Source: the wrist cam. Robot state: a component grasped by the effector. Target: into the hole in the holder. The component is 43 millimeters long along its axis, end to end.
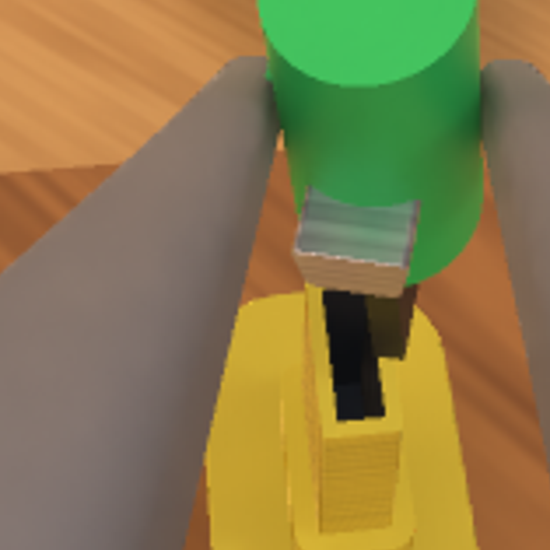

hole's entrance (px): (352, 351)
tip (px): (401, 300)
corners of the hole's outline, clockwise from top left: (321, 290), (367, 285), (386, 417), (337, 422)
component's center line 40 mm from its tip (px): (370, 13)
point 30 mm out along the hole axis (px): (368, 137)
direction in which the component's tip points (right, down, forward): [0.05, 0.64, 0.77]
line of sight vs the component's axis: 27°
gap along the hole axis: 4.8 mm
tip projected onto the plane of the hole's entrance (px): (397, 331)
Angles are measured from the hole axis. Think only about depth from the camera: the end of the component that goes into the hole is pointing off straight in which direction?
Away from the camera
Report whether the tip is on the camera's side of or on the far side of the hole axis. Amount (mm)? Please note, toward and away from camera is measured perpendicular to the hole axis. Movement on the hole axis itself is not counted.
far side, 2.3 mm
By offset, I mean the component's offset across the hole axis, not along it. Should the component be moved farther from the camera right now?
No
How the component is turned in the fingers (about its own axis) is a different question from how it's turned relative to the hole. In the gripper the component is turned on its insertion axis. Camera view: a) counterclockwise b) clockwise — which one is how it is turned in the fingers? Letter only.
b
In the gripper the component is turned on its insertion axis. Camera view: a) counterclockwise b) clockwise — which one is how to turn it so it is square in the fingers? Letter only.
a
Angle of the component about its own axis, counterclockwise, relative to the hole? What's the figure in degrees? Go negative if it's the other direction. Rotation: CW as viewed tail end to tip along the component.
-18
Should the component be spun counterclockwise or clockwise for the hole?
Counterclockwise
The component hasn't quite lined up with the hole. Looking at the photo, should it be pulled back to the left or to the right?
It should be pulled back to the left.
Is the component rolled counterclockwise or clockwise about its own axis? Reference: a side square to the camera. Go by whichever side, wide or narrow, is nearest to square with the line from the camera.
clockwise
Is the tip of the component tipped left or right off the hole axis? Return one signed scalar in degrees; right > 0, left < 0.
6
